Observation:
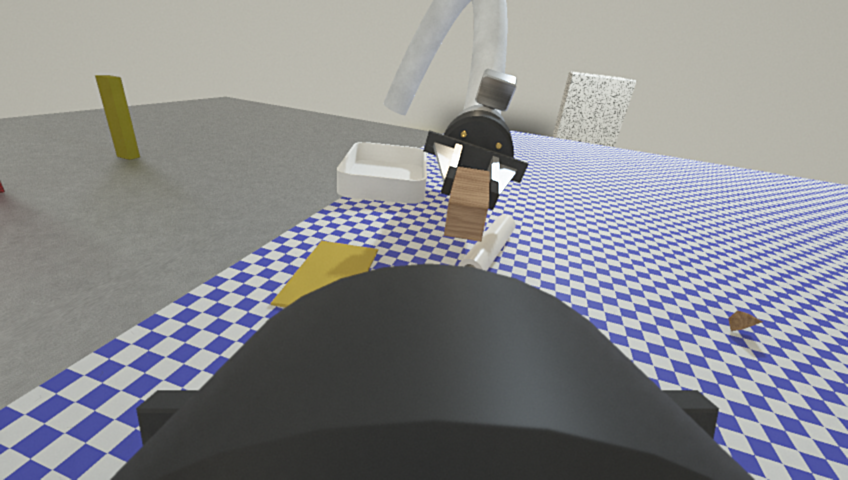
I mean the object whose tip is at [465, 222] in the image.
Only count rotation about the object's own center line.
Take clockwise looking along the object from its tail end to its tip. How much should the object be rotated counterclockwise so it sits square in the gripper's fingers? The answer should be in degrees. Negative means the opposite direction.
10
